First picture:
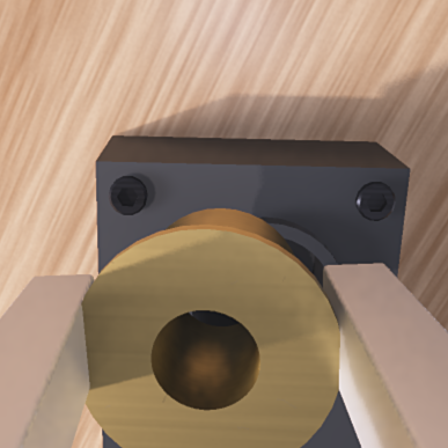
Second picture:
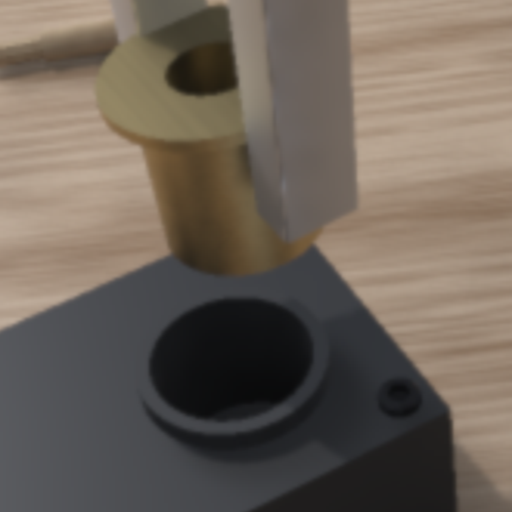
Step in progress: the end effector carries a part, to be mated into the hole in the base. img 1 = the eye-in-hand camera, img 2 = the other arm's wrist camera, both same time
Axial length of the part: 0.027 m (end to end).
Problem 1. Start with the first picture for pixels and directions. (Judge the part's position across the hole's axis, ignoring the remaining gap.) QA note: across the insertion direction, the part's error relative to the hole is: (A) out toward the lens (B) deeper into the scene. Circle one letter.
A
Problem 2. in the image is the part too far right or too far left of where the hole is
too far left
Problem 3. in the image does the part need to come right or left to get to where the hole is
right
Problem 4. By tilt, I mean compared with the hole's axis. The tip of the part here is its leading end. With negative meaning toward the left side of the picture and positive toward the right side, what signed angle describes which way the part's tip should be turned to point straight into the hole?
-5°
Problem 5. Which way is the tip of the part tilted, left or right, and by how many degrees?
Right, 5 degrees
